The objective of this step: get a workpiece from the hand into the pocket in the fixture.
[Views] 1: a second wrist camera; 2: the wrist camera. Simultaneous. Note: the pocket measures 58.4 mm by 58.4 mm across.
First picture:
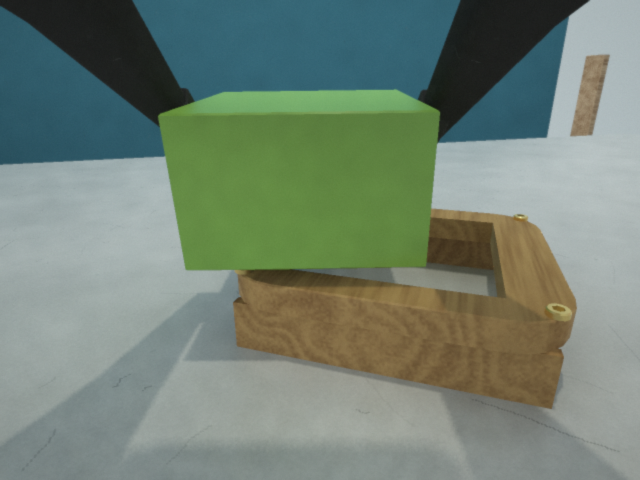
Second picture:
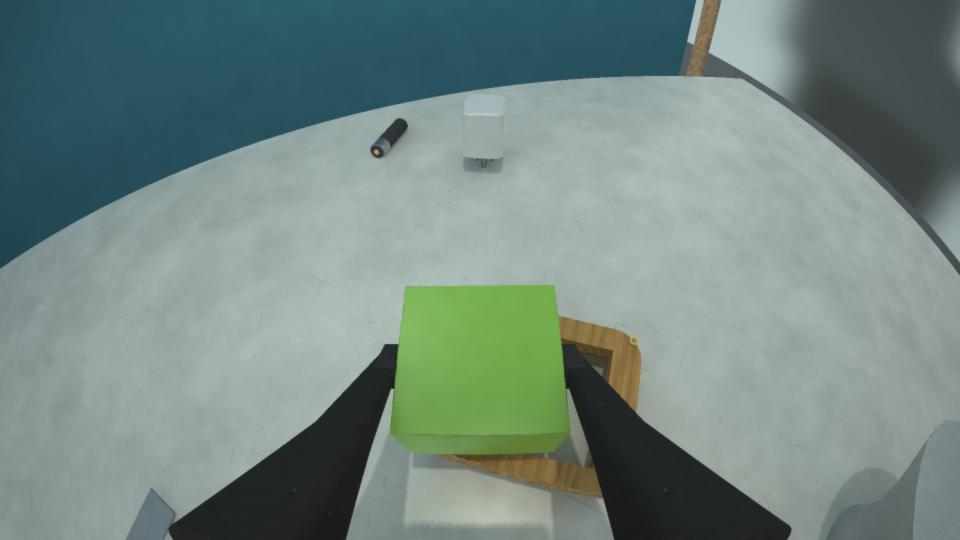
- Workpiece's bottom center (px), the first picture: x=310, y=225
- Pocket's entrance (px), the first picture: x=396, y=241
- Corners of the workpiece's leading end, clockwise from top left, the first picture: x=235, y=197, x=392, y=194, x=425, y=268, x=185, y=271
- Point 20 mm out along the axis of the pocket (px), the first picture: x=401, y=176
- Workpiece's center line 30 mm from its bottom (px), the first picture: x=306, y=121
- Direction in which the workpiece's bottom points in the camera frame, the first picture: [0.01, 0.91, 0.41]
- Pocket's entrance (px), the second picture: x=541, y=390
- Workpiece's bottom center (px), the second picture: x=481, y=388
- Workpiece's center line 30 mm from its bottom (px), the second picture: x=480, y=360
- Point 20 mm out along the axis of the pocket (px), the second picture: x=548, y=371
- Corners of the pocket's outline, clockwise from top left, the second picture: x=496, y=321, x=613, y=350, x=592, y=468, x=456, y=432
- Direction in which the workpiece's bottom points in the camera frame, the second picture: [0.02, 0.60, 0.80]
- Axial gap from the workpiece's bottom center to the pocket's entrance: 0.005 m
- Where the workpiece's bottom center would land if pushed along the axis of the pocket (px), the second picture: x=481, y=393
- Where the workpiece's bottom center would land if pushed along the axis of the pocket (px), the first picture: x=310, y=242
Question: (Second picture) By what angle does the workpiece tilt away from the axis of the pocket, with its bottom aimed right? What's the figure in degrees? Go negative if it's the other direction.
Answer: 0
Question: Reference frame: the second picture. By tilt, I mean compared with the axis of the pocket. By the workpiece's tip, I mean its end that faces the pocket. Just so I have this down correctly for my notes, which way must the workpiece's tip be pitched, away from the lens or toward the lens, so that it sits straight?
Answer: Toward
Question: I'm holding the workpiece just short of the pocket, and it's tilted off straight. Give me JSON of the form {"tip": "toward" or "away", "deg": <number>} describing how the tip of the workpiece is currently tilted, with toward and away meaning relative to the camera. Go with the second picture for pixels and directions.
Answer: {"tip": "away", "deg": 4}
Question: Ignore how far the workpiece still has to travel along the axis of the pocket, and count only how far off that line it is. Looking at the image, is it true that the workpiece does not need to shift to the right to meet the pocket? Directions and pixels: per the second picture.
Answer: No
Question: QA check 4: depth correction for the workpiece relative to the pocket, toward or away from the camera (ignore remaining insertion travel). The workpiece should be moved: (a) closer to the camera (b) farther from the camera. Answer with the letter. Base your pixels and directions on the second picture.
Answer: b
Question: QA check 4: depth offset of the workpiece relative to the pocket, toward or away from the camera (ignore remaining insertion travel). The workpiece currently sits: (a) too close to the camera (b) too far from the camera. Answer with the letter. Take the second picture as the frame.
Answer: a
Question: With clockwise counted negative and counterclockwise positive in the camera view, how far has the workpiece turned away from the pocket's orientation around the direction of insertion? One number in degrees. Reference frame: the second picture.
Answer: +18°
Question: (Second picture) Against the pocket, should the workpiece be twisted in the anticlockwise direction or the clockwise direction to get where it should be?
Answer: clockwise
